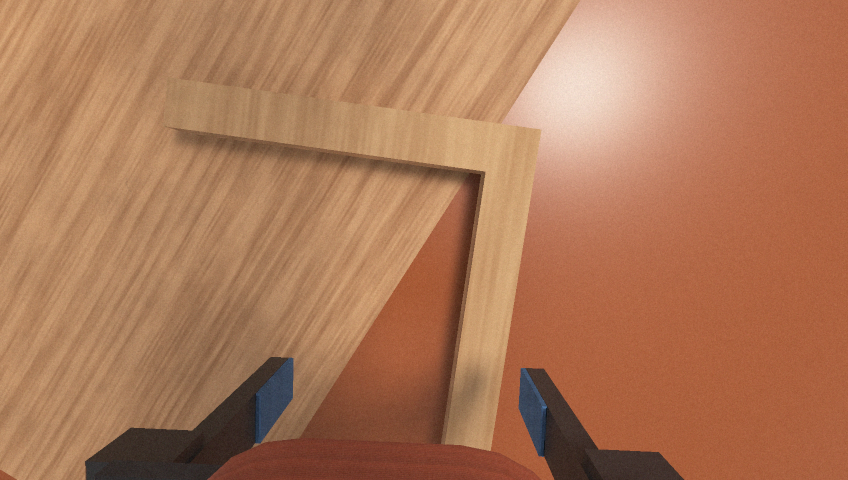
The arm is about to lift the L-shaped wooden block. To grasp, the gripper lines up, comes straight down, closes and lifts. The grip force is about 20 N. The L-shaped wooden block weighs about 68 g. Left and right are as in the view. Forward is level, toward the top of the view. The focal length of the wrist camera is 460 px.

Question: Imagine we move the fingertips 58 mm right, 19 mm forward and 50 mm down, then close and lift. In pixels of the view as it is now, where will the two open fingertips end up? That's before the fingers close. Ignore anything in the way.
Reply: (452, 295) and (627, 302)

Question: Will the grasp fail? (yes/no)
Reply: no

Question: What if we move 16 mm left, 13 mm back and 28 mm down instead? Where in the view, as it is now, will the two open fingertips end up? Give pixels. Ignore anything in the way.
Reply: (276, 382) and (467, 390)

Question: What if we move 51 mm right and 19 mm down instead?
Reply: (437, 360) and (641, 369)

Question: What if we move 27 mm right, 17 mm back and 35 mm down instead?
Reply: (380, 386) and (565, 394)

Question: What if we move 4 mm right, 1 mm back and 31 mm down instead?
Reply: (325, 353) and (515, 362)
